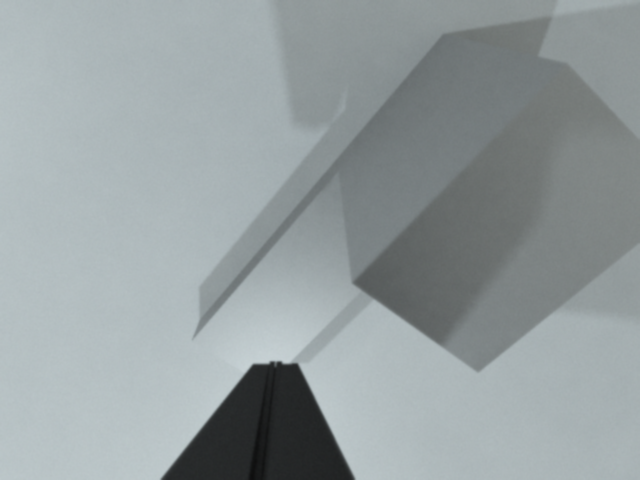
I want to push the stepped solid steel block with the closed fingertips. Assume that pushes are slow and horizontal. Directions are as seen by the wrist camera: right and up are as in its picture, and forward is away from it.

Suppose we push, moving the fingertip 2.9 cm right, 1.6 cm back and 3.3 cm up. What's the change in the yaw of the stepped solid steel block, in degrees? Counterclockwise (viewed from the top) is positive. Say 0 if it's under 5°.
0
